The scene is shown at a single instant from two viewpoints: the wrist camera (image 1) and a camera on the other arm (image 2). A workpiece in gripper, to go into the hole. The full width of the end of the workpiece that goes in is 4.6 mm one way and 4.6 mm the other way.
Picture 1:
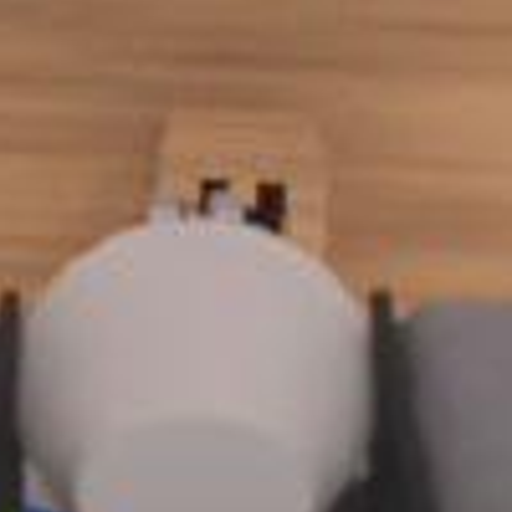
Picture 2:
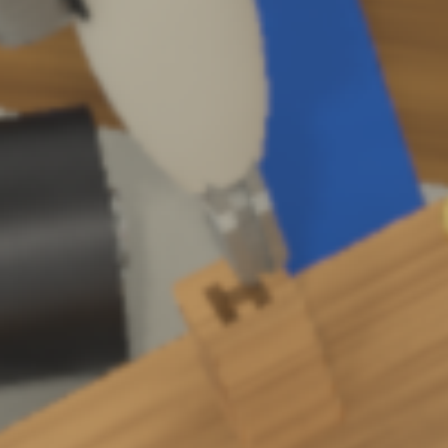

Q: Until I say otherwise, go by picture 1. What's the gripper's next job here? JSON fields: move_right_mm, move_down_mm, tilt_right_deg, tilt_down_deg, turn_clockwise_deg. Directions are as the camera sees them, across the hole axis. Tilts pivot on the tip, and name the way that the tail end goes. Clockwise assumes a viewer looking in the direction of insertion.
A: {"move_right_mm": 2.5, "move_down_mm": 0.0, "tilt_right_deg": 0, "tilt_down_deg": 0, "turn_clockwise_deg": 2}
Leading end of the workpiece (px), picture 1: (195, 228)
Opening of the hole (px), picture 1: (241, 224)
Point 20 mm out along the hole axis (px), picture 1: (250, 290)
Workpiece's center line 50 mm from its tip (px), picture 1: (195, 478)
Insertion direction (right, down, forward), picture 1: [0.00, -0.06, 1.00]
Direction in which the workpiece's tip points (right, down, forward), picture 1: [0.00, -0.06, 1.00]
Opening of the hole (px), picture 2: (238, 295)
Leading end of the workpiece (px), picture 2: (259, 270)
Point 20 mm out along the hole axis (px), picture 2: (181, 144)
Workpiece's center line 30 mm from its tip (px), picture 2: (172, 31)
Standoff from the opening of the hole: 2 mm
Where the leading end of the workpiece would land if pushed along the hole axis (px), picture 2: (263, 281)
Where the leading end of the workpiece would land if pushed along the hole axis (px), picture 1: (195, 223)
